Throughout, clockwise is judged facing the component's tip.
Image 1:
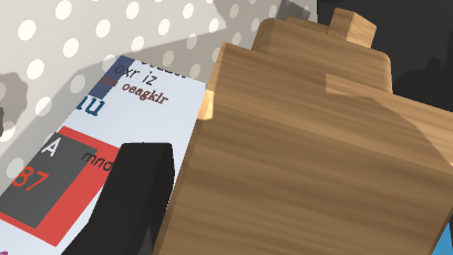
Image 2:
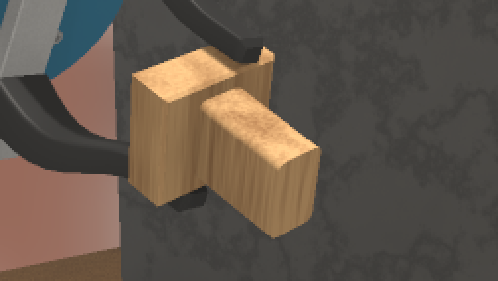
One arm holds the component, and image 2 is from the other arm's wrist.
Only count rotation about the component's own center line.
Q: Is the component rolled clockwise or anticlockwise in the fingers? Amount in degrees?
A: Anticlockwise, 19°
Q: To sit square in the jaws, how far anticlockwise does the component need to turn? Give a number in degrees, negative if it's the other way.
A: -19
